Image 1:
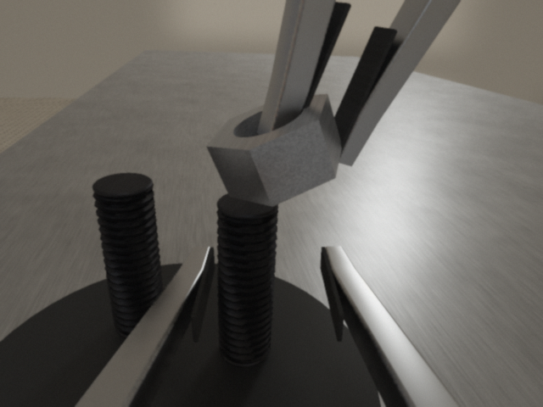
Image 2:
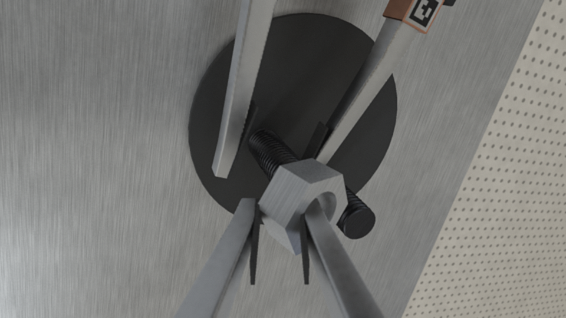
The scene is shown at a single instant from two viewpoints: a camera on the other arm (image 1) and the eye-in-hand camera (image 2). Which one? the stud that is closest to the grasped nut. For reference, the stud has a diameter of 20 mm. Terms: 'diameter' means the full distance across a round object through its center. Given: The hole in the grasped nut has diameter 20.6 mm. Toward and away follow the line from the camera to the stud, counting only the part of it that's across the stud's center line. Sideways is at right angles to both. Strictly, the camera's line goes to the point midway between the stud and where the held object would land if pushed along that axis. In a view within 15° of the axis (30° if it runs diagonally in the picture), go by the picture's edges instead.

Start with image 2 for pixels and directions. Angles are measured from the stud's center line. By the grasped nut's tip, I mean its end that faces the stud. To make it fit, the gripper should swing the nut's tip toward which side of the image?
Right
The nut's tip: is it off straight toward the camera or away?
Toward, by 16°.
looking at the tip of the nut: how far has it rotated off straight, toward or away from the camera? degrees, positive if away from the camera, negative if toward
-16°
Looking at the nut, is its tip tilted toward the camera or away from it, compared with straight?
toward
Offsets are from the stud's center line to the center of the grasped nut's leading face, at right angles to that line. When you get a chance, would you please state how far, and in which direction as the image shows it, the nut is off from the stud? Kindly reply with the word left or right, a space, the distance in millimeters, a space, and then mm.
left 5 mm
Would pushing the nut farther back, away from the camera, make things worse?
No
